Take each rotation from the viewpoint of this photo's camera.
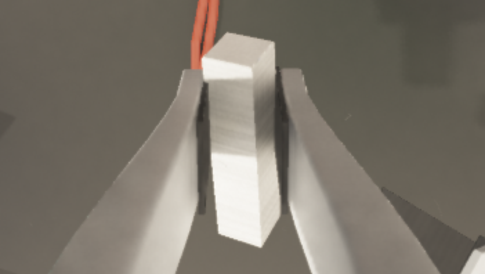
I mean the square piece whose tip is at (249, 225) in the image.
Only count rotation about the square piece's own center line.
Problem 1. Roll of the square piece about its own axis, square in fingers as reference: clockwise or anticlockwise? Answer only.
clockwise
